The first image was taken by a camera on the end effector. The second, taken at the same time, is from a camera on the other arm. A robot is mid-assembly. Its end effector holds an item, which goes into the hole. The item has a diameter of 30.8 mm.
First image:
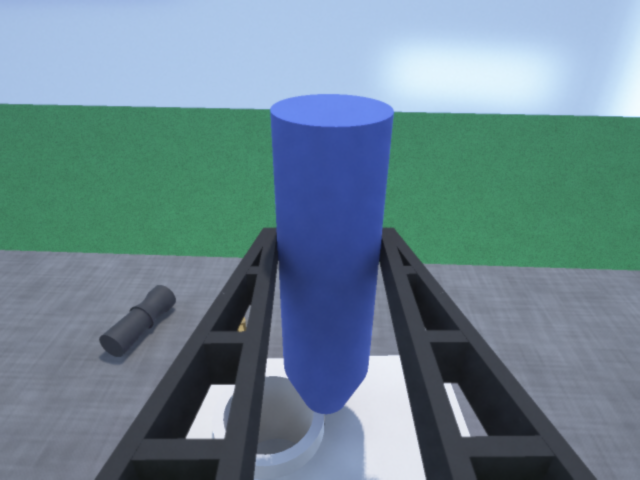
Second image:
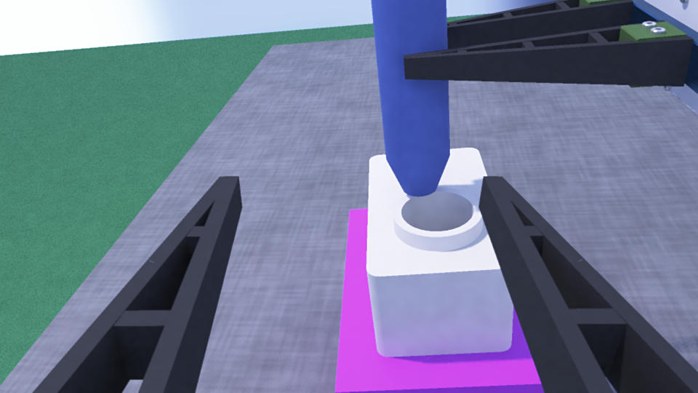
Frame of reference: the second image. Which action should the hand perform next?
Shift the item 7.7 mm right and 20.9 mm to the near side. Then push it straight in.

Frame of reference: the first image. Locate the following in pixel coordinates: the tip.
(325, 395)

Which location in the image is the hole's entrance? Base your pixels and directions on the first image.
(268, 411)

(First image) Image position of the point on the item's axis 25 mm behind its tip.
(326, 348)

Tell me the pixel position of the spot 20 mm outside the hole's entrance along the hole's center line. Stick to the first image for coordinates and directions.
(265, 375)

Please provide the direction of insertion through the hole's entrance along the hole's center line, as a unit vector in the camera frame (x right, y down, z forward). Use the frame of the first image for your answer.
[-0.01, 0.85, 0.53]

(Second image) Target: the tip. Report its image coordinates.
(419, 187)

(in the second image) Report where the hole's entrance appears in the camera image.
(437, 210)

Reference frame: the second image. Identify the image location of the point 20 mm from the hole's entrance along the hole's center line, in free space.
(435, 173)

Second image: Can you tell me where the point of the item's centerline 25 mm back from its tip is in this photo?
(417, 142)

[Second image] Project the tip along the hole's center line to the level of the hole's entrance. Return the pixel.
(419, 187)

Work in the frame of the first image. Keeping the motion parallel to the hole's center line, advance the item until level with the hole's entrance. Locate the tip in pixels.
(325, 395)

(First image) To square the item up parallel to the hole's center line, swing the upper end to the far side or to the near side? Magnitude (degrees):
0 degrees
